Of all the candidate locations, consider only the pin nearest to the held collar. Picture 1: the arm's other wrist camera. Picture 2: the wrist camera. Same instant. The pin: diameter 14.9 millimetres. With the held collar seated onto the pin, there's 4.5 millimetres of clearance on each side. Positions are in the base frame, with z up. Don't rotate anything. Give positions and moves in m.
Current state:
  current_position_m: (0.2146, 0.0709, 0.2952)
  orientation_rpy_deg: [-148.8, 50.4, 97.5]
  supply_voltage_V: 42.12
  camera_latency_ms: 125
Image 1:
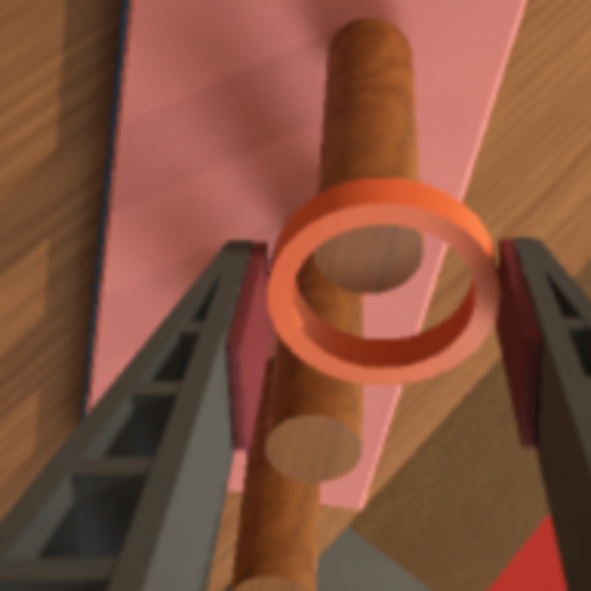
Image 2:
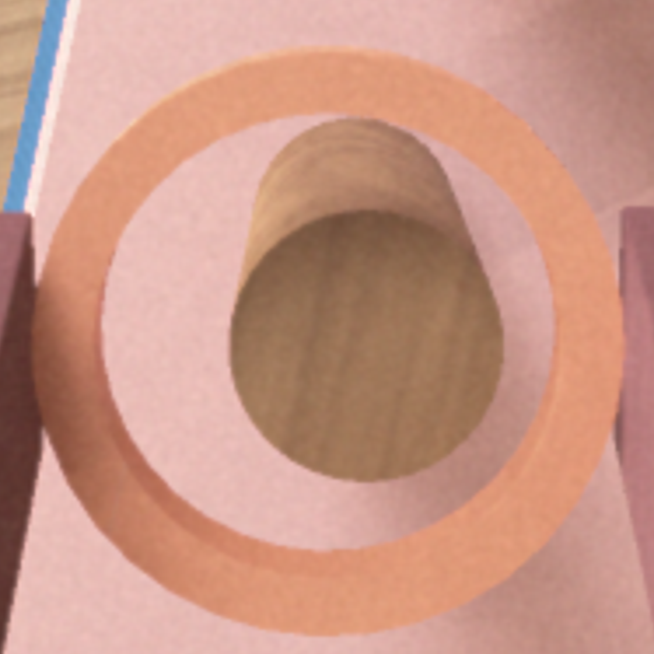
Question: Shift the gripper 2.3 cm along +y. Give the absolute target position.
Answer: (0.2146, 0.0939, 0.2952)
